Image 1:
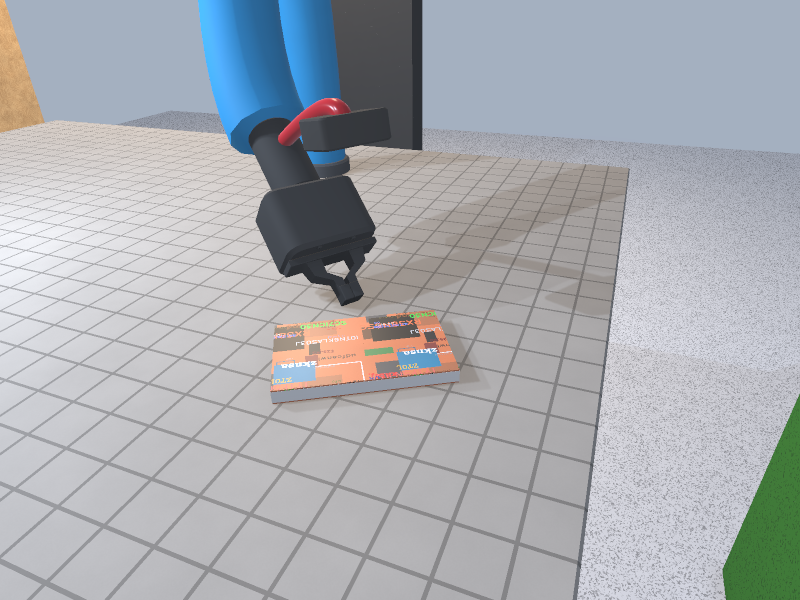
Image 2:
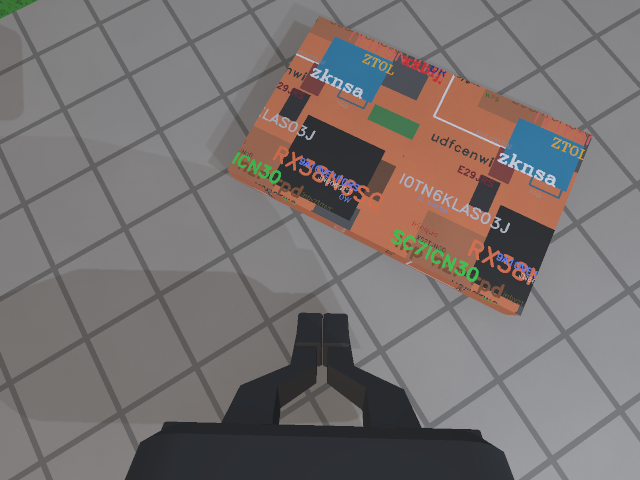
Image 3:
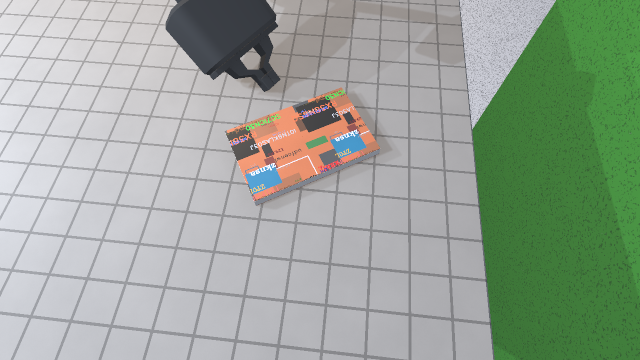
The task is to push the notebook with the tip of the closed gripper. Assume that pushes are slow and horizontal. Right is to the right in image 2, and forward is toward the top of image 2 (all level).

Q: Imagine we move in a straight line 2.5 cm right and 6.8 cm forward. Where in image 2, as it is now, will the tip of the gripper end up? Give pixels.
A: (378, 165)

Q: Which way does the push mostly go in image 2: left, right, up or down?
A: up

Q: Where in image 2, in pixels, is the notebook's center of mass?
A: (407, 157)

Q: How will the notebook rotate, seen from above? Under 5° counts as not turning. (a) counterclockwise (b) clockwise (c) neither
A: b
